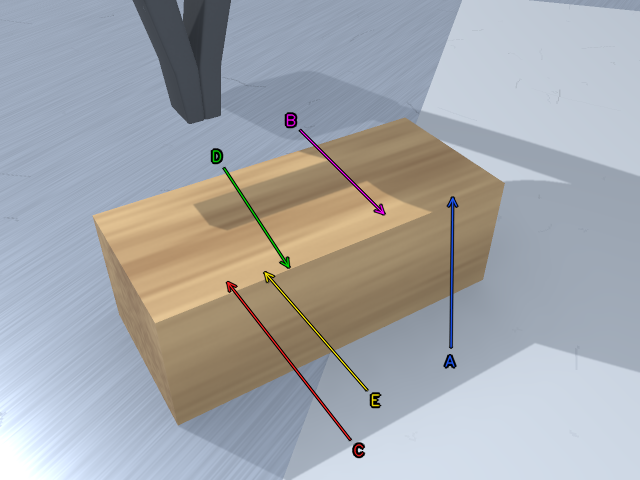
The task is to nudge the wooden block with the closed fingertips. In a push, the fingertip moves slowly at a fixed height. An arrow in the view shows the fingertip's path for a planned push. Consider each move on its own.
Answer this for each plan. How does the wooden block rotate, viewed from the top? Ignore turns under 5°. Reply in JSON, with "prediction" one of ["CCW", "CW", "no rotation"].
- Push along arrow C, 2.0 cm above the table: {"prediction": "CW"}
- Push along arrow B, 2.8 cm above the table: {"prediction": "CW"}
